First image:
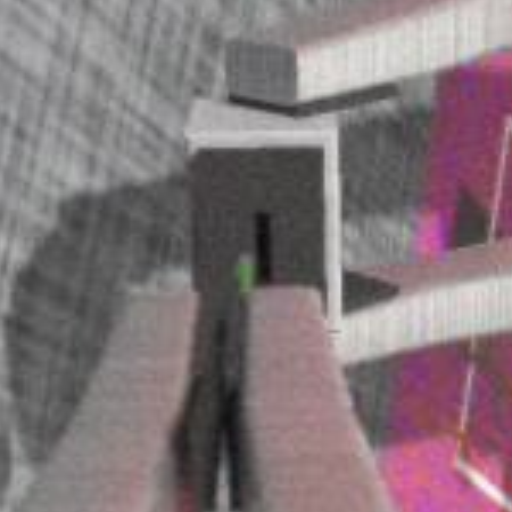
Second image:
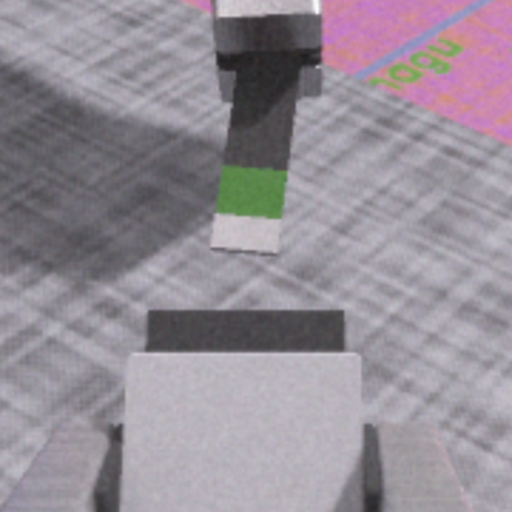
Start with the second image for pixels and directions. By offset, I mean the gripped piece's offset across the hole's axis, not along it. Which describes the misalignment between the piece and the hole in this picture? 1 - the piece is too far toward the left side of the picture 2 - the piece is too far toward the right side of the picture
1
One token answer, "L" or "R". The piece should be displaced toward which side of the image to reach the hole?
R
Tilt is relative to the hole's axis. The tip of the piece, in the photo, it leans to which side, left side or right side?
left
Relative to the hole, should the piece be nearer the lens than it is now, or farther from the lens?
Nearer
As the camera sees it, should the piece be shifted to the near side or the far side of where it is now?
the near side
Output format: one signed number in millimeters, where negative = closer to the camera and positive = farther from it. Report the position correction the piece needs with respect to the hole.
-1.3
